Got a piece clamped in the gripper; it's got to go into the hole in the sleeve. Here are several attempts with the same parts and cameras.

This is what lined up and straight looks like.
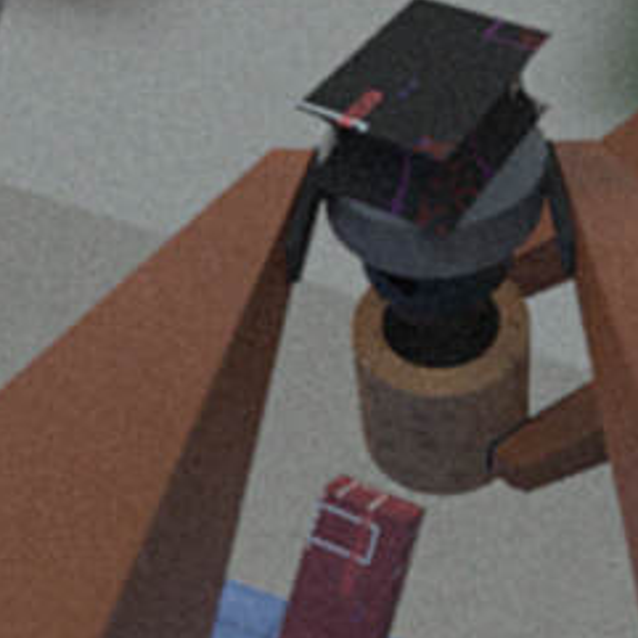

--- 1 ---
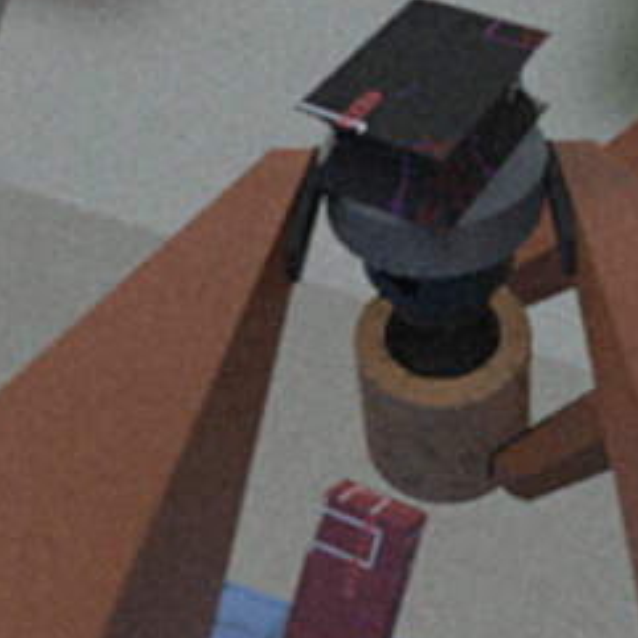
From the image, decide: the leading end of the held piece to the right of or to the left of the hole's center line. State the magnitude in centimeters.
0.00 cm
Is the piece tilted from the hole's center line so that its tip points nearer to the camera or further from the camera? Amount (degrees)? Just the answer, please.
0°
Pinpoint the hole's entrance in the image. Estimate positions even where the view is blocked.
(442, 331)
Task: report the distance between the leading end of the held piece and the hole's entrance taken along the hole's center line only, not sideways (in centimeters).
0.94 cm

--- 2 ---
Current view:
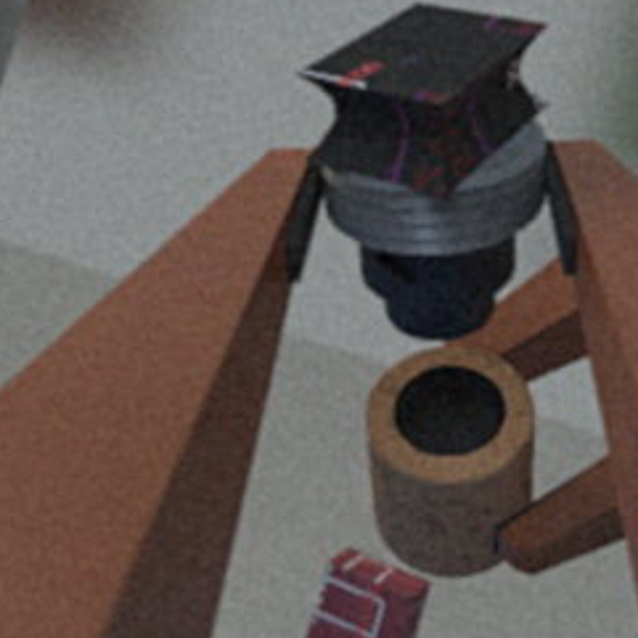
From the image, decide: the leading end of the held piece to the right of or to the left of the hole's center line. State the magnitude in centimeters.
left, 0.07 cm
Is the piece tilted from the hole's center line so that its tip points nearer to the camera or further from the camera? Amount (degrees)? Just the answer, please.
nearer, 10°
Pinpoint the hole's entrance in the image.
(449, 409)
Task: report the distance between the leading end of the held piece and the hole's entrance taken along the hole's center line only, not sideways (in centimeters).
2.66 cm

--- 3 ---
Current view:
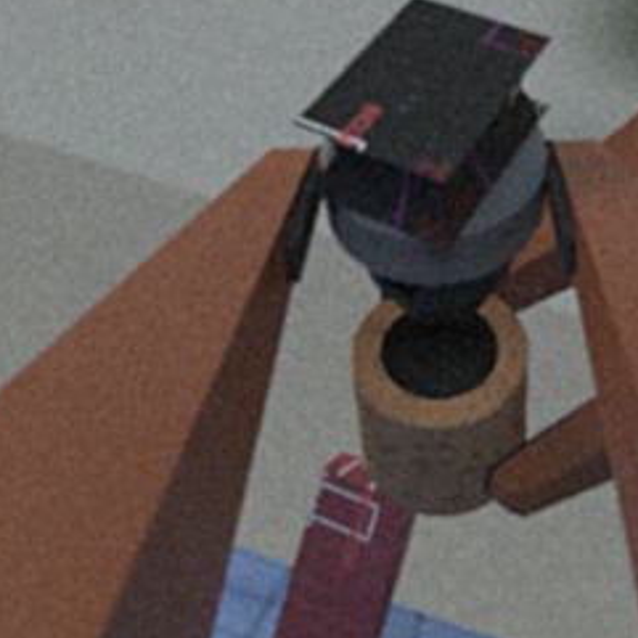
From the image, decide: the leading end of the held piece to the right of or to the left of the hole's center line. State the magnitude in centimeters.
right, 0.08 cm
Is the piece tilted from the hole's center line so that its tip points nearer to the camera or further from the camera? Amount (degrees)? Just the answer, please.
further, 2°
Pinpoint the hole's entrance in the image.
(439, 348)
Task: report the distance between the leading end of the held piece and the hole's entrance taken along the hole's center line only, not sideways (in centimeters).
1.10 cm
